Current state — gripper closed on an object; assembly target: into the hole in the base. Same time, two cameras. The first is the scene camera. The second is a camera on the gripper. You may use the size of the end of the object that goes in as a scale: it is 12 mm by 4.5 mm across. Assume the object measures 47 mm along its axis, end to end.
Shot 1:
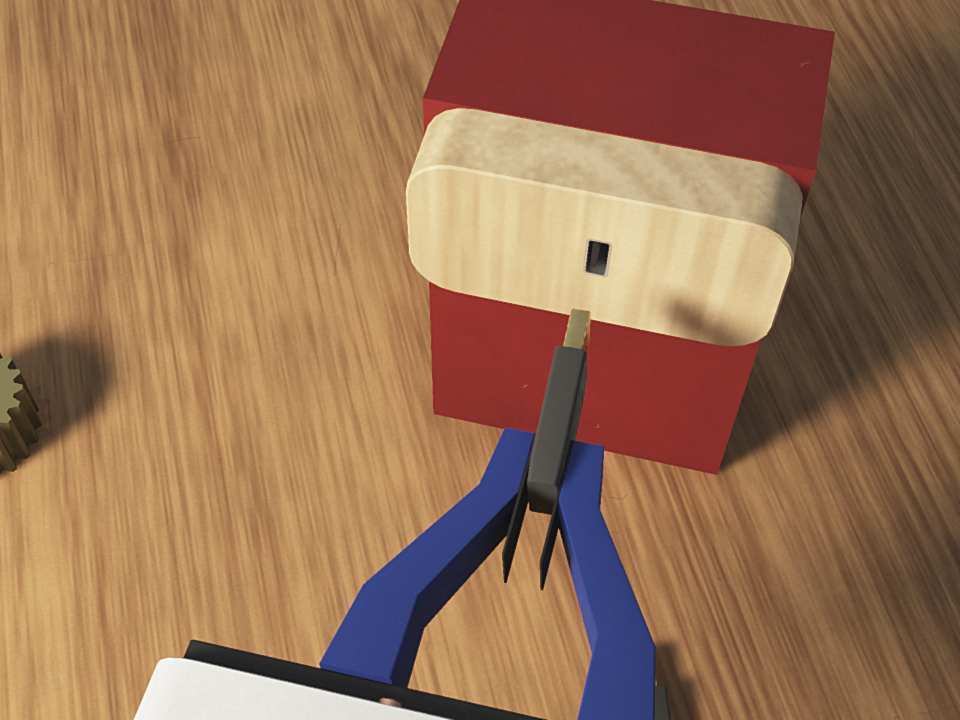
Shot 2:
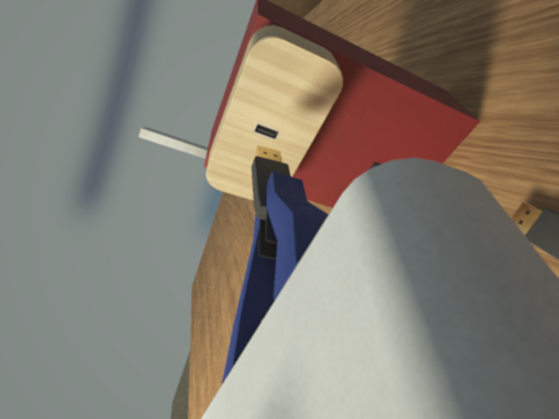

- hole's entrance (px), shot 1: (597, 258)
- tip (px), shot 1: (581, 323)
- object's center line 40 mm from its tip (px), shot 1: (548, 470)
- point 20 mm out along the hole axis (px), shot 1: (581, 322)
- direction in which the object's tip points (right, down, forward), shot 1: [0.22, -0.83, 0.51]
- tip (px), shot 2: (267, 151)
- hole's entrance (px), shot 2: (266, 131)
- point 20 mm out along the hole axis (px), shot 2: (267, 151)
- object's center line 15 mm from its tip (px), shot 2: (270, 169)
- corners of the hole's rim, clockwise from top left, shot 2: (257, 123), (279, 131), (275, 139), (253, 131)
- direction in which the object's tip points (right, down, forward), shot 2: [-0.10, -0.66, 0.74]
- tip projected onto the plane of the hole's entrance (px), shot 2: (267, 131)
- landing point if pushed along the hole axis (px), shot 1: (597, 258)

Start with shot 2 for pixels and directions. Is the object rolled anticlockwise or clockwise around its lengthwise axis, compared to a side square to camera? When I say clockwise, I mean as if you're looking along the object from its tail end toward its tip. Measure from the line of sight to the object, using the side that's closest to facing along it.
clockwise

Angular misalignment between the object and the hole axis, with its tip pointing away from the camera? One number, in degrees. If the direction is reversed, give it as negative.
0.0

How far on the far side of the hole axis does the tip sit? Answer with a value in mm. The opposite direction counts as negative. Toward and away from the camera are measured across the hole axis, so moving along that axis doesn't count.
0

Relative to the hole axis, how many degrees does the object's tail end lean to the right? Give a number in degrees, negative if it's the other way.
2.9

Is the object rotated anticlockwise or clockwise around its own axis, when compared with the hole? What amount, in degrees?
anticlockwise, 3.9°

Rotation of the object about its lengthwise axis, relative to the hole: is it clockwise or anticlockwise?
anticlockwise
